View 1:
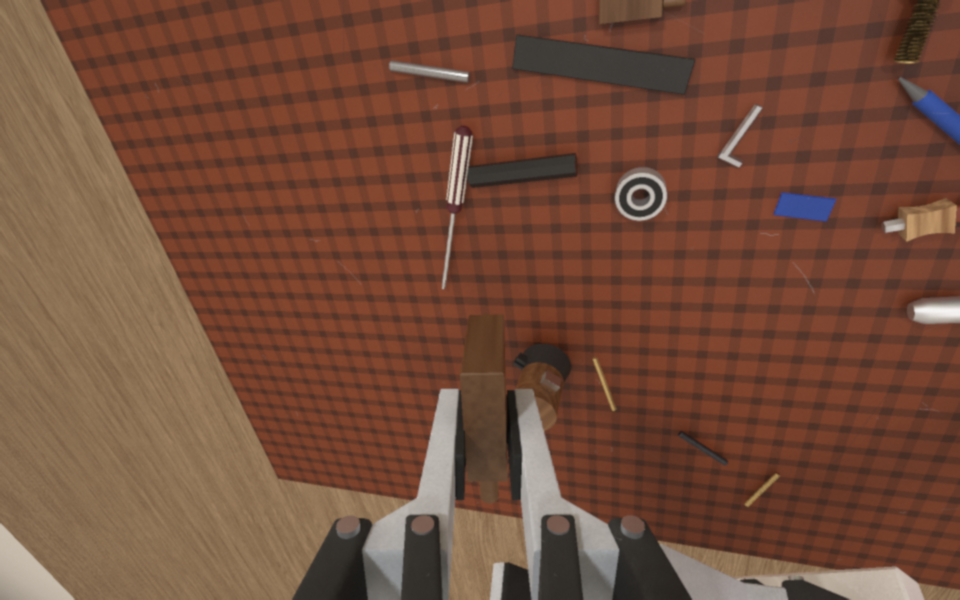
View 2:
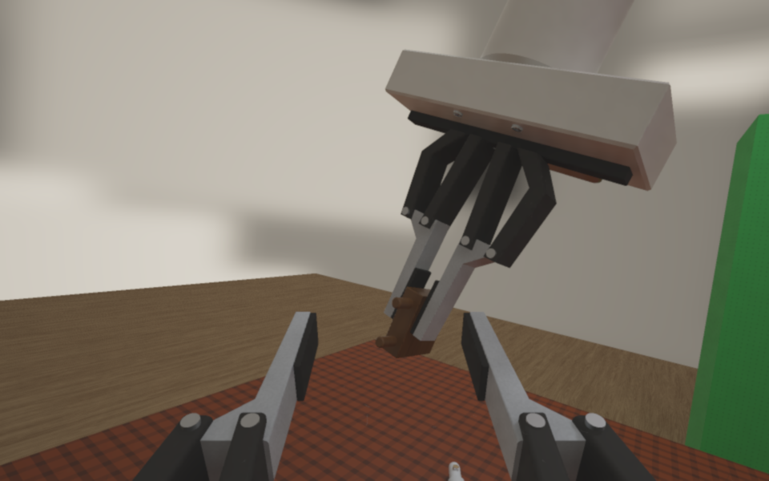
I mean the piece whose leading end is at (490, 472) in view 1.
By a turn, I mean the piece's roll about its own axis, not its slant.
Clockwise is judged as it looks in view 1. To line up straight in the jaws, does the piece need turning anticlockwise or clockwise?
Anticlockwise

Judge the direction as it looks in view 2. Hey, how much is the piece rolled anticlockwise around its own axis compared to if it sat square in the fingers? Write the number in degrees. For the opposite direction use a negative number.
2

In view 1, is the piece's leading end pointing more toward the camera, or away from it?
Away

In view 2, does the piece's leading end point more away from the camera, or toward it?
Toward
